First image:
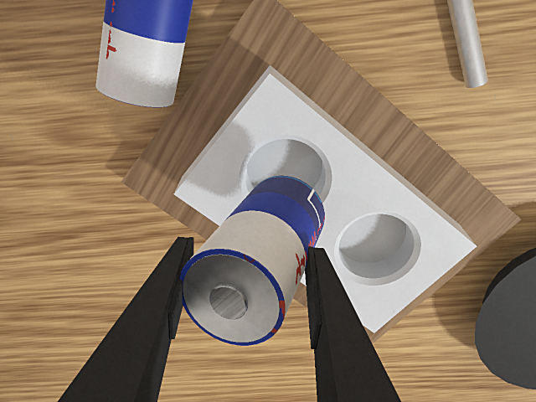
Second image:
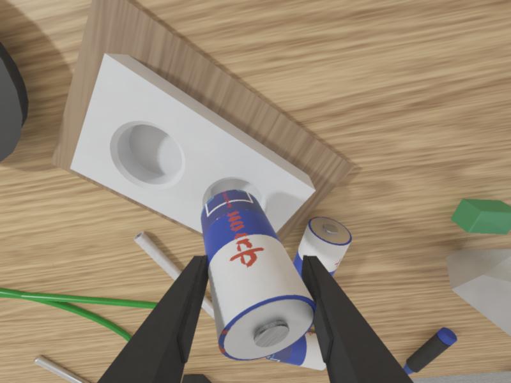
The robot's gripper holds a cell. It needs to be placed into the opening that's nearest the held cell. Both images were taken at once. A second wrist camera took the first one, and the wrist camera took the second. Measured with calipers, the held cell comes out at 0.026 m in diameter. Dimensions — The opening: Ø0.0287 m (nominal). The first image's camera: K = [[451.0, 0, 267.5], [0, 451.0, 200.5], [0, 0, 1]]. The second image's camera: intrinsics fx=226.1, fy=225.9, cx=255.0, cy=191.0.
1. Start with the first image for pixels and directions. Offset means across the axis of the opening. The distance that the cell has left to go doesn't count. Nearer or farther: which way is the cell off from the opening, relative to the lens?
Farther

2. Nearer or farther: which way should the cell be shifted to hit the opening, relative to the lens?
Nearer

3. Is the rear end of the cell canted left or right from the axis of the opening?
Left

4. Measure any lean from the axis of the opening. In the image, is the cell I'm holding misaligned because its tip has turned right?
Yes

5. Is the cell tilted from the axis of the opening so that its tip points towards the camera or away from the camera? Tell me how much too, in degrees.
Away, 3.7°

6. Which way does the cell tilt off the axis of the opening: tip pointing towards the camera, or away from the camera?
Away

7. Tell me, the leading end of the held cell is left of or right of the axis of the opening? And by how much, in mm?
Left, 1 mm

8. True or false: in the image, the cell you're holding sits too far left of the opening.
True
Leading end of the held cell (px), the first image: [285, 212]
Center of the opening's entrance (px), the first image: [285, 179]
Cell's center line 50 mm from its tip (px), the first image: [229, 300]
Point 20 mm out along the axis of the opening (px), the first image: [287, 204]
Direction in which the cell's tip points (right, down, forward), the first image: [0.29, -0.37, 0.88]
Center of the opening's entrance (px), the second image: [235, 206]
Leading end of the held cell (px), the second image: [231, 215]
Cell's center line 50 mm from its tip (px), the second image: [270, 331]
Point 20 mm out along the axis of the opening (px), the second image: [231, 232]
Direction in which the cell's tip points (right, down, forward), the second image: [-0.28, -0.49, 0.83]
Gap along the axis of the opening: 15 mm
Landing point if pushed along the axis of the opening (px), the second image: [234, 197]
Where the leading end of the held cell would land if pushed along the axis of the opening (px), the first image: [284, 193]

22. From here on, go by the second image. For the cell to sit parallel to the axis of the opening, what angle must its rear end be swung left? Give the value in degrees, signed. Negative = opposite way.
16.4

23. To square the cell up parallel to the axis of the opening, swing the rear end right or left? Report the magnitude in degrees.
Left, 16.4°
